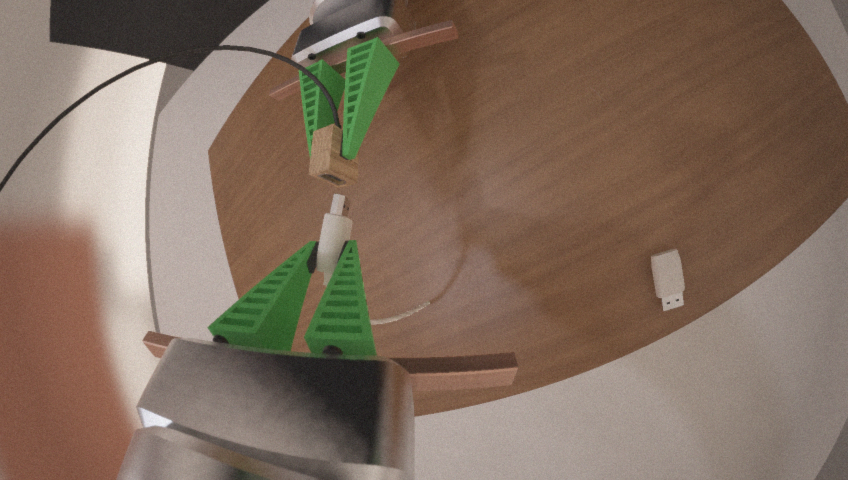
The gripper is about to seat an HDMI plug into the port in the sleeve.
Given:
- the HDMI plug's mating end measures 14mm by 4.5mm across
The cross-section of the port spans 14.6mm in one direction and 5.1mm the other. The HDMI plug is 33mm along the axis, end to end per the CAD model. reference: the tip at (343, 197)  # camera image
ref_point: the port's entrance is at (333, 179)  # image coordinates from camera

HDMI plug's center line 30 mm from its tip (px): (330, 264)
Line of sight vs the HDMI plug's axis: 80 degrees
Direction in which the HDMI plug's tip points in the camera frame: [0.16, -0.98, 0.09]
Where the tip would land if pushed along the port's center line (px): (344, 173)
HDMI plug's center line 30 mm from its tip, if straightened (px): (341, 265)
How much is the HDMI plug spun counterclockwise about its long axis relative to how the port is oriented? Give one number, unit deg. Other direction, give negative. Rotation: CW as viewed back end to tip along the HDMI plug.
-23
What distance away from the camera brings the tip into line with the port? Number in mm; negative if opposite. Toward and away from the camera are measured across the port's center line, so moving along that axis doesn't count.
8.5
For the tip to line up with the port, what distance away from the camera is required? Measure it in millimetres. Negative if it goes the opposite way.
8.5
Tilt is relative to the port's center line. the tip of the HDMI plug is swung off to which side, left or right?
right
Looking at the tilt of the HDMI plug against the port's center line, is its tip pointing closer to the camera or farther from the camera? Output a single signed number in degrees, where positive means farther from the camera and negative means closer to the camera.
-7
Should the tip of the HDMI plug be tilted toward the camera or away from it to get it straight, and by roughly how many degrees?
Away from the camera, 7°
